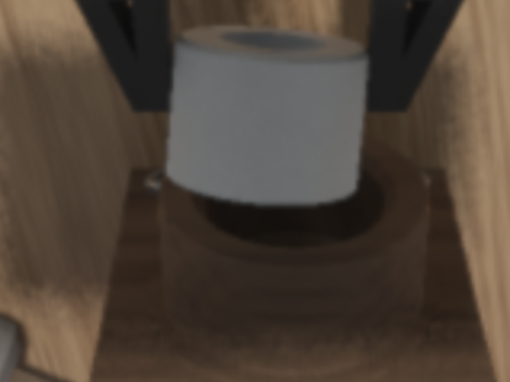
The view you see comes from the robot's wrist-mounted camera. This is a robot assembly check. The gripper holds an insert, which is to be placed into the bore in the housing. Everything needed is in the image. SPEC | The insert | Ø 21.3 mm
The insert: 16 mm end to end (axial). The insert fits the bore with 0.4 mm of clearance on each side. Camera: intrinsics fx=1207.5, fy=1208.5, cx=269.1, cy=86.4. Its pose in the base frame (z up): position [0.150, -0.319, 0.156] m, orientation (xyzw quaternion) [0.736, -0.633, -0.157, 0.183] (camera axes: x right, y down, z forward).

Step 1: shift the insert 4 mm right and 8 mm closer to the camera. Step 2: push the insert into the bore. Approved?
No. That move goes the wrong way. Tilt the insert's back end 4° left and 17° closer to the camera, pivoting on its leading end. Move the insert 4 mm right and 8 mm farther from the camera. Then slide it straight in.
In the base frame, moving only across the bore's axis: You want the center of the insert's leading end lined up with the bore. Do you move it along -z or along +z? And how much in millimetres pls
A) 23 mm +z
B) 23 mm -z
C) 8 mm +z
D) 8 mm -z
D
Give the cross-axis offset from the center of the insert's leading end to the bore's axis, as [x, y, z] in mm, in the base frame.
[0.6, -3.7, -7.7]
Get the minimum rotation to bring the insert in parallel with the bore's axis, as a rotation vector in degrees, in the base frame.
[3, -17, 5]
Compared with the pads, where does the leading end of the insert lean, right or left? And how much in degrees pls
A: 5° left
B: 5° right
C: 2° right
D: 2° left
A
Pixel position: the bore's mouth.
[293, 188]
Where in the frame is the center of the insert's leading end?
[261, 176]
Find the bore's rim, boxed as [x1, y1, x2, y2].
[202, 141, 385, 241]
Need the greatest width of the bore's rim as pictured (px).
184
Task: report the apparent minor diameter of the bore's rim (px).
100
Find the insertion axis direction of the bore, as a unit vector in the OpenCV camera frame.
[0.00, 0.88, 0.47]
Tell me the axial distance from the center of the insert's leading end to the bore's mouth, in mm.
6
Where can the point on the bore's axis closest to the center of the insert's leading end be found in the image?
[294, 141]
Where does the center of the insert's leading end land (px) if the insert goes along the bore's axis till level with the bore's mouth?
[261, 224]
